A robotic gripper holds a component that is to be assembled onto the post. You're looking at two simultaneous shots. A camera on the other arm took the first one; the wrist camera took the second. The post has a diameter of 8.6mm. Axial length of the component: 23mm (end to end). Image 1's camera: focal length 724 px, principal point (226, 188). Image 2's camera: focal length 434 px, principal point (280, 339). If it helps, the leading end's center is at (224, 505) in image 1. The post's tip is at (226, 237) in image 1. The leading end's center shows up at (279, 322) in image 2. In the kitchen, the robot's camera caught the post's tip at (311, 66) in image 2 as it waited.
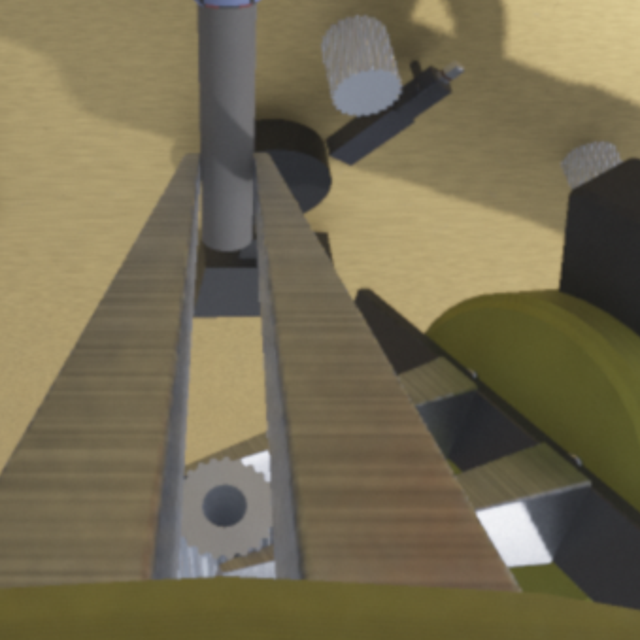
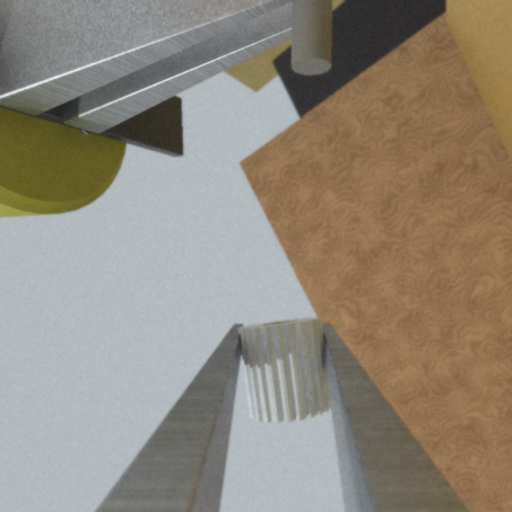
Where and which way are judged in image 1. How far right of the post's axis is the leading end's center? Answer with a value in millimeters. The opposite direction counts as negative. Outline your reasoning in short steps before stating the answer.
Leading end at (224, 505), post at (226, 237)
Gap along the axis ≈ 57.2 mm
Pushed straight on, it lands at (224, 264)
Its miss has a component of 2.7 px left
Scale that way ≈ 6.04 px/mm
Offset = 2.7 / 6.04 = 0.4 mm
Answer: -0.4

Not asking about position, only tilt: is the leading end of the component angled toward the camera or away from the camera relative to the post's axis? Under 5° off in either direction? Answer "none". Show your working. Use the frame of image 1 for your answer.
Leading end at (224, 505)
20 mm back along its center line: (227, 555)
If it were straight, that would be at (224, 569)
The difference has a component of 13.7 px away from the camera
At about 4.36 px/mm, that's 13.7 / 4.36 = 3.1 mm
Its back end leans asin(3.1 / 20) = 9° that way, so its leading end points toward the camera
Answer: Toward

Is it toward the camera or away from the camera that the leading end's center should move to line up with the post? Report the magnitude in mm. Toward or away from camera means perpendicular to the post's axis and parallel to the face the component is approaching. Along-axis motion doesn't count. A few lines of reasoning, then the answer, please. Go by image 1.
Image 1: leading end at (224, 505), post at (226, 237)
Image 2: leading end at (279, 322), post at (311, 66)
Let g be the gap along the axis, d the offset away from image 1's camera, and s the offset to the right in image 1
s ≈ -0.5 mm
In image 1 it looks 52.9 mm out along the axis: 0.85 g - 0.53 d = 52.9
In image 2 it looks -7.2 mm across the axis (right is positive): 0.91 d - 0.42 s = -7.2
Solving: g = 57.2 mm, d = -8.1 mm
Answer: Away, 8.1 mm
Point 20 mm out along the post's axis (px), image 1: (226, 329)
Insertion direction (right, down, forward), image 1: [0.00, -0.88, -0.47]
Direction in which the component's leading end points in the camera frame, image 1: [-0.02, -0.80, -0.60]
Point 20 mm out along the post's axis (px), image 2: (310, 163)
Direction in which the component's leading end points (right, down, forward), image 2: [-0.13, -0.99, -0.09]
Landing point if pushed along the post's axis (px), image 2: (279, 75)

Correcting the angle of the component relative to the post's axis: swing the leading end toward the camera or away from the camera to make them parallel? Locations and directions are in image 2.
Toward
